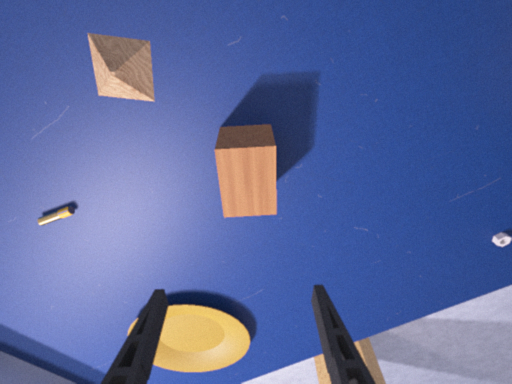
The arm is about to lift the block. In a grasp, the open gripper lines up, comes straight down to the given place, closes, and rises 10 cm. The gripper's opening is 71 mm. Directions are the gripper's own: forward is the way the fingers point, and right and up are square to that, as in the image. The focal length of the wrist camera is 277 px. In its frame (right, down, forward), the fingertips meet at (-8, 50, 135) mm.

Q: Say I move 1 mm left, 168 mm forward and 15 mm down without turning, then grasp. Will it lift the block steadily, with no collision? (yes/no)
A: yes

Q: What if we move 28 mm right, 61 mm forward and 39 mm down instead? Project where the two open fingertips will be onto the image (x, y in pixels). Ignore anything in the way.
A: (232, 259) and (326, 257)

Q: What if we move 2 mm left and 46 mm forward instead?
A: (181, 233) and (294, 231)

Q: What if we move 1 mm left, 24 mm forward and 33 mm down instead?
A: (183, 298) and (297, 295)

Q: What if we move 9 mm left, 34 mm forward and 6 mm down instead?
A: (167, 255) and (285, 252)

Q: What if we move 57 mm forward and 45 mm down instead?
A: (195, 270) and (290, 268)

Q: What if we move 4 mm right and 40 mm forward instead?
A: (190, 239) and (306, 237)

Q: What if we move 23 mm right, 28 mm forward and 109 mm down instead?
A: (229, 354) and (319, 351)
